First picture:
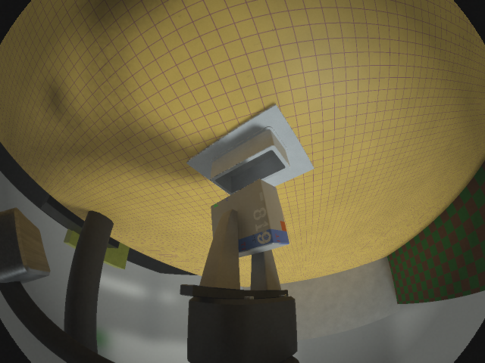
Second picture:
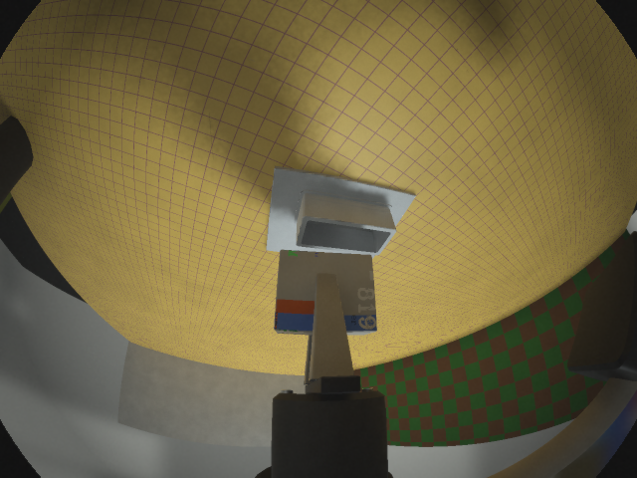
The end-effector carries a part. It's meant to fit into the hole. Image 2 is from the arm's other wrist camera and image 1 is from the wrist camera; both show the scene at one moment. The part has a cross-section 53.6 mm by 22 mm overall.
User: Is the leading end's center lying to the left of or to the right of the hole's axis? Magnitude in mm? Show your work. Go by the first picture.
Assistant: Leading end at (241, 197), hole at (249, 174)
Gap along the axis ≈ 13.0 mm
Pushed straight in, it lands at (241, 184)
Its miss has a component of 8.2 px to the left
Scale that way ≈ 1.22 px/mm
Offset = 8.2 / 1.22 = 6.7 mm
=> 6.7 mm left
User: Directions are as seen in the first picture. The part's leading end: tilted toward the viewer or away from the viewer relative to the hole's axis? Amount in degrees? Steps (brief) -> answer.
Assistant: Leading end at (241, 197)
30 mm back along its center line: (247, 233)
If it were straight, that would be at (242, 231)
The difference has a component of 2.4 px away from the viewer
At about 0.53 px/mm, that's 2.4 / 0.53 = 4.5 mm
Its back end leans asin(4.5 / 30) = 9° that way, so its leading end points toward the viewer
=> 9° toward
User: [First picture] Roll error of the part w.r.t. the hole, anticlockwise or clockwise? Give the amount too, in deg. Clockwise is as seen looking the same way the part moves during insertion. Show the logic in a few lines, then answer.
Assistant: Across its leading end, its midline runs from (220, 208) to (268, 183)
Matched to the hole, that would run from (217, 207) to (270, 184)
So it's rolled about 7° anticlockwise
=> 7° anticlockwise
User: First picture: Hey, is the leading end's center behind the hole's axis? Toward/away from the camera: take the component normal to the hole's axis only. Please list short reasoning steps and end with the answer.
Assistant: The first picture: leading end at (241, 197), hole at (249, 174)
The second picture: leading end at (324, 259), hole at (346, 238)
Let g be the gap along the axis, d the offset away from the first picture's camera, and s the offset to the right in the first picture
s ≈ -6.7 mm
In the first picture it looks 18.2 mm out along the axis: 0.74 g + 0.67 d + 0.02 s = 18.2
In the second picture it looks -14.6 mm across the axis (right is positive): -0.84 d + 0.54 s = -14.6
Solving: g = 12.9 mm, d = 13.1 mm
=> Yes
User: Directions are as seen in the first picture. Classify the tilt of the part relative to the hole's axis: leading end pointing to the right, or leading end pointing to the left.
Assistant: Left
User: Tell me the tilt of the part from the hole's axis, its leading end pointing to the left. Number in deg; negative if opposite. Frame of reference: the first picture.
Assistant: 6
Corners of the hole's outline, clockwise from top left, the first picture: (214, 180), (271, 149), (286, 167), (231, 193)
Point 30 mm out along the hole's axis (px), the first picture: (251, 206)
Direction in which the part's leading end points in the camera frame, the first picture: [-0.13, -0.85, 0.51]
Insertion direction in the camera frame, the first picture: [-0.02, -0.77, 0.64]
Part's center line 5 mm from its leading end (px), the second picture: (324, 267)
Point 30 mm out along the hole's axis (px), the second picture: (351, 280)
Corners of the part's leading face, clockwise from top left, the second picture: (280, 249), (371, 254), (361, 267), (282, 263)
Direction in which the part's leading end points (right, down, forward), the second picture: [0.01, -0.88, 0.47]
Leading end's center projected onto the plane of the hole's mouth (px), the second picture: (323, 242)
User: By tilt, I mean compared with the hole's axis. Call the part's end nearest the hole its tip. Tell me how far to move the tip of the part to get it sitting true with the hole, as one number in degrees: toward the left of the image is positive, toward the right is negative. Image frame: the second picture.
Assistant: 3°
